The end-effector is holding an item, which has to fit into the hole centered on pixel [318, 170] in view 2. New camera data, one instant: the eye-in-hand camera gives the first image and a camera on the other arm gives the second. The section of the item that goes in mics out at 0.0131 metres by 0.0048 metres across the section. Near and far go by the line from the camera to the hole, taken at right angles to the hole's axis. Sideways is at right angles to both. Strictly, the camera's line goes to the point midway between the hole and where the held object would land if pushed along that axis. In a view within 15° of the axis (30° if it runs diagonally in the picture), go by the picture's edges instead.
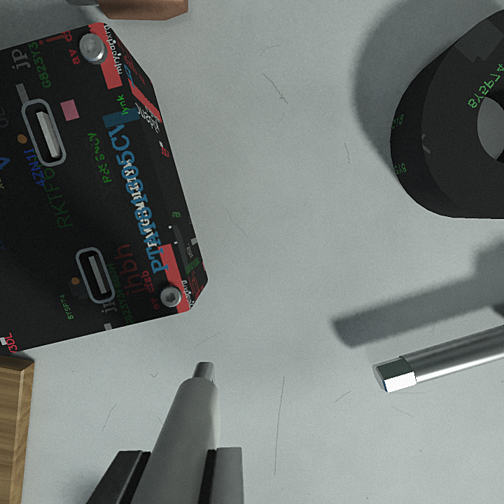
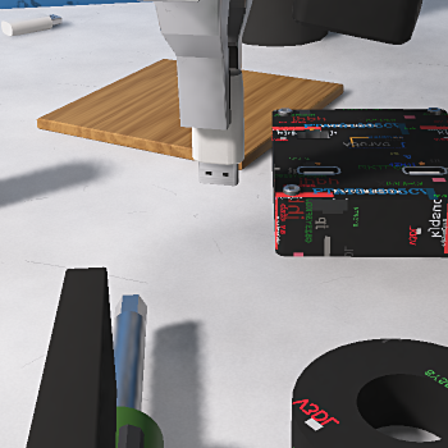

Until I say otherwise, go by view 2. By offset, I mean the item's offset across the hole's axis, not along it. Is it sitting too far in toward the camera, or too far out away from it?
Too far in toward the camera
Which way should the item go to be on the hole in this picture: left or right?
right
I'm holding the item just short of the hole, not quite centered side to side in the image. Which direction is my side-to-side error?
Leftward.
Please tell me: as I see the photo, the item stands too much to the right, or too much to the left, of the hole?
Too much to the left
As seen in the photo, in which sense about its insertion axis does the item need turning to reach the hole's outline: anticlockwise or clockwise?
anticlockwise
